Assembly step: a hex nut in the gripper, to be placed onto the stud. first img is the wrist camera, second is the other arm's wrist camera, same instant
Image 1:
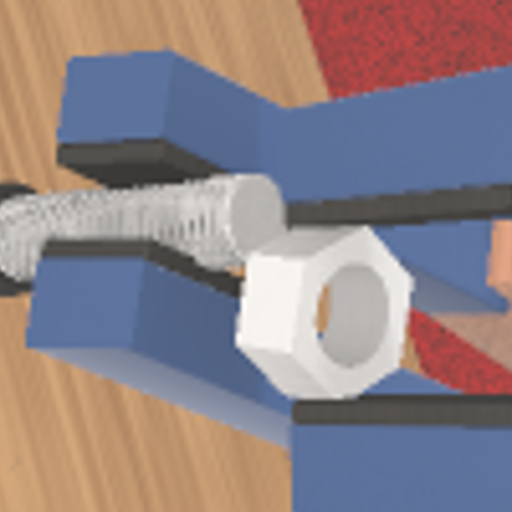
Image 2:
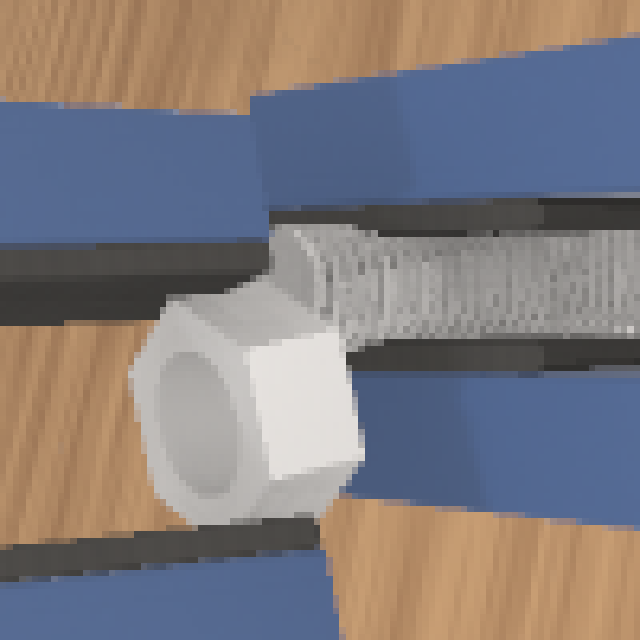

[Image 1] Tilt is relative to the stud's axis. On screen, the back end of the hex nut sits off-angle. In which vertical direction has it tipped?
Down
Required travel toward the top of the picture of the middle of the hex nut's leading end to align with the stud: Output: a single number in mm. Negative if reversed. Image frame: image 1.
+7.4
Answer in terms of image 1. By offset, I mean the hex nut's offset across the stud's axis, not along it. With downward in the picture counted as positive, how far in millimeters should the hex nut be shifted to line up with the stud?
-7.4 mm
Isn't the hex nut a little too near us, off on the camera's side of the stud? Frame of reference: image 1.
No
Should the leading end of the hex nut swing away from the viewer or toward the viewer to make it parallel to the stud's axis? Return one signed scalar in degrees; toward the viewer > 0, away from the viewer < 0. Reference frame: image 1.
+3
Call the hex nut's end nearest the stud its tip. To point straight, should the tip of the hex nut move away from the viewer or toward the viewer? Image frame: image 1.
toward
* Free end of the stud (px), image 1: (259, 219)
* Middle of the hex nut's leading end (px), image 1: (295, 306)
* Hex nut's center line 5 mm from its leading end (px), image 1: (337, 313)
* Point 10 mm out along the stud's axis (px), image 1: (349, 212)
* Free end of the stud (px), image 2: (279, 288)
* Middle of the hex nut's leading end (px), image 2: (293, 401)
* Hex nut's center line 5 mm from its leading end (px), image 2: (223, 418)
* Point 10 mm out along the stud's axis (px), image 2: (140, 292)
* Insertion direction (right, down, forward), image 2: [0.80, -0.03, 0.60]
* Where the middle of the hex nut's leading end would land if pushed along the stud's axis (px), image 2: (319, 400)
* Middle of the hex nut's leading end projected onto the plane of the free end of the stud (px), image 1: (278, 307)
